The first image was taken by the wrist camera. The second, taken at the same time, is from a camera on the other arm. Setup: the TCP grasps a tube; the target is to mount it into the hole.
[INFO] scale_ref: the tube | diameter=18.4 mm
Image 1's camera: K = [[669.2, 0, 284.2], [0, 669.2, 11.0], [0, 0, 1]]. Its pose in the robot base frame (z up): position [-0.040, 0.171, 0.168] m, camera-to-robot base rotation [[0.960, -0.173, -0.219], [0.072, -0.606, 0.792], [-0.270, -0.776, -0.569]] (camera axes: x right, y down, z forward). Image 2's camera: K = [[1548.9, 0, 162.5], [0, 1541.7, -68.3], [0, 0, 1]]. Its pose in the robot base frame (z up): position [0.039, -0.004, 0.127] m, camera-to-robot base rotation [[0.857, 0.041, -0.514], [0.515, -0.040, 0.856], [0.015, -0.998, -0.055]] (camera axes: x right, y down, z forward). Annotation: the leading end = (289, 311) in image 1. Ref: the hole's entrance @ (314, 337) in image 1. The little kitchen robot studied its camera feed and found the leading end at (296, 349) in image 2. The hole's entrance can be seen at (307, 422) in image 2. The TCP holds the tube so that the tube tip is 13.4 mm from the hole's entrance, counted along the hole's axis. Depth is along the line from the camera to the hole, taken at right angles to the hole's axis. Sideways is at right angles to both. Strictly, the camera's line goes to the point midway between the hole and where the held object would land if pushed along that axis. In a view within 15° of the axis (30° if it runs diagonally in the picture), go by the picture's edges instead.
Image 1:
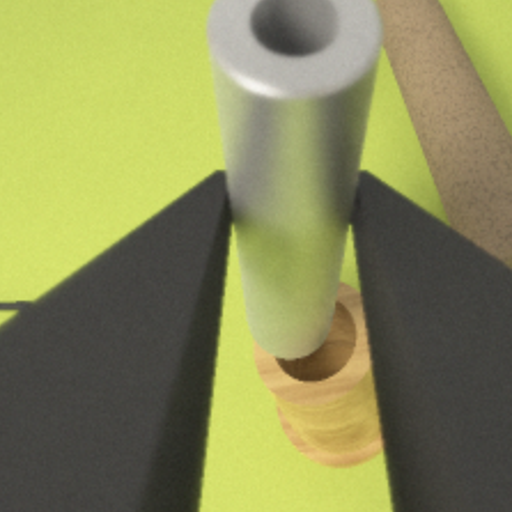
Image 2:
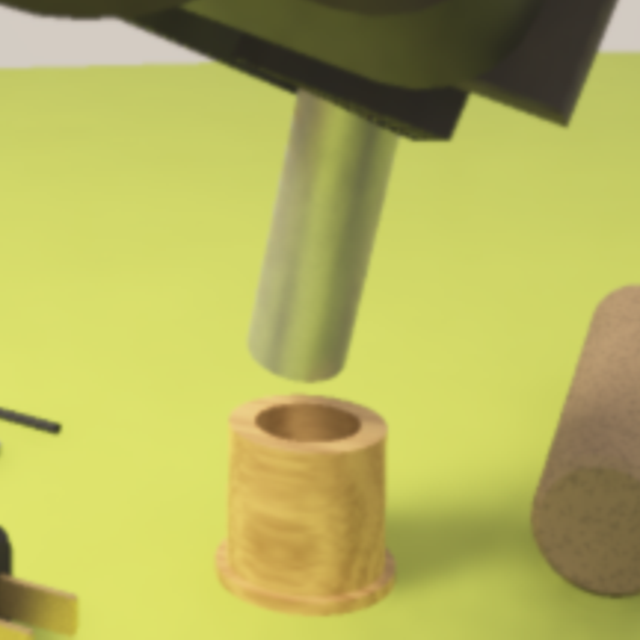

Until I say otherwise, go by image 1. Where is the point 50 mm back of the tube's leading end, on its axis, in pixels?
(291, 212)
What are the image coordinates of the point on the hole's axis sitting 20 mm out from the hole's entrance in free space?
(290, 289)
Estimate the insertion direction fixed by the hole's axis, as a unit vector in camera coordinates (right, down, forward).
[0.27, 0.78, 0.57]
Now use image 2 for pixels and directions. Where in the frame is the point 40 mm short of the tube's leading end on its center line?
(338, 160)
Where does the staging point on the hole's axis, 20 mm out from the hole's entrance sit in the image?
(310, 314)
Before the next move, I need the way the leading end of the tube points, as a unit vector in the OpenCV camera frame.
[-0.15, 0.92, 0.37]
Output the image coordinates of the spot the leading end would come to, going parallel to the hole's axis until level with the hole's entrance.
(295, 422)
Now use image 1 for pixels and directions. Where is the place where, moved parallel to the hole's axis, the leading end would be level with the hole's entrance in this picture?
(305, 343)
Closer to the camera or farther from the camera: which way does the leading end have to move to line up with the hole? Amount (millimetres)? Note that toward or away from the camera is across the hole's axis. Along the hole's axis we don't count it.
farther, 0.1 mm
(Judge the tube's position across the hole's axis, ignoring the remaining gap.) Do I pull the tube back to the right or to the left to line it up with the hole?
right
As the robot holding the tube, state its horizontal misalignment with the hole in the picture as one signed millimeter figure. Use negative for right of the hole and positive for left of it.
+2.3 mm
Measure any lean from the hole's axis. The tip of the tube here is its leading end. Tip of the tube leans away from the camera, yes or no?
Yes
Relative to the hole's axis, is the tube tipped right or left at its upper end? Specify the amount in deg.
right, 8 deg
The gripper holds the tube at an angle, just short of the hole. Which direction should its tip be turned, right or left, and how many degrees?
Right, 8 degrees
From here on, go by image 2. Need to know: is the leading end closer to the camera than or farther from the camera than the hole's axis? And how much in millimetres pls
closer, 0.2 mm
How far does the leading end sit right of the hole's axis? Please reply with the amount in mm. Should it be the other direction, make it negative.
-2.3
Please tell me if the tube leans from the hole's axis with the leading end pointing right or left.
left
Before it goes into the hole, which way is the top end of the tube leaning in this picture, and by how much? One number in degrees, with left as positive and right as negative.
-9°
